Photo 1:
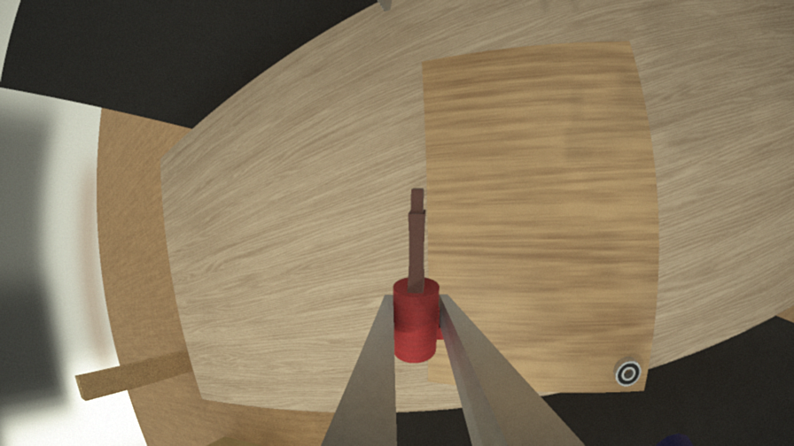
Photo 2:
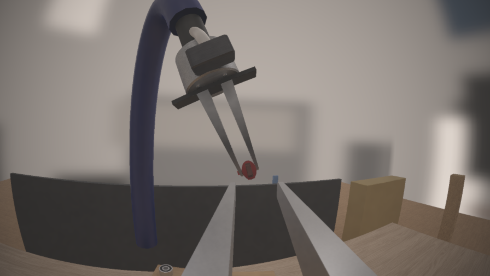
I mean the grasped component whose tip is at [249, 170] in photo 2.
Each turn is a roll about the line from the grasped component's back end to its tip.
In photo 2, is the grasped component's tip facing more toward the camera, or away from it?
toward
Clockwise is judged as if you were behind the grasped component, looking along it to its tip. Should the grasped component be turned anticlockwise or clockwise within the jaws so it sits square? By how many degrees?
7.4 degrees clockwise
